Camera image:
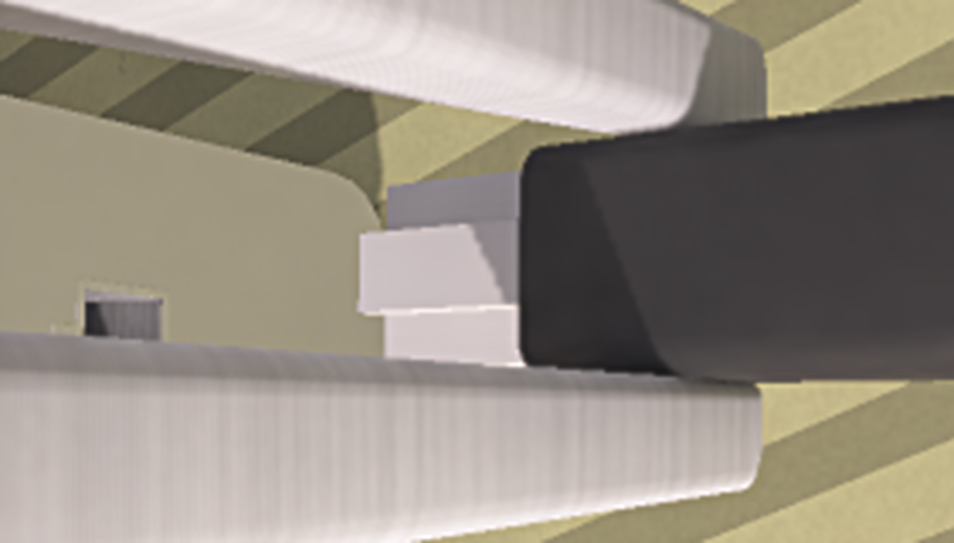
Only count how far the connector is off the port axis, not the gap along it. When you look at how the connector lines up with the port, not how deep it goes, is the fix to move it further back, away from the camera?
No
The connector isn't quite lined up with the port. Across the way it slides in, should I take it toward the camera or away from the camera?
toward
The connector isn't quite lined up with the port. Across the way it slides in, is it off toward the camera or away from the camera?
away
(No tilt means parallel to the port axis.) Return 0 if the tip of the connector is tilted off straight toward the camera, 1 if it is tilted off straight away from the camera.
1
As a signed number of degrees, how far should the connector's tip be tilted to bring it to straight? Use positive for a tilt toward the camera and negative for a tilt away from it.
+10°
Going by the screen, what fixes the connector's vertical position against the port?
Bring it lower
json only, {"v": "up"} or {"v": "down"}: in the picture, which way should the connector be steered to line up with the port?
{"v": "down"}
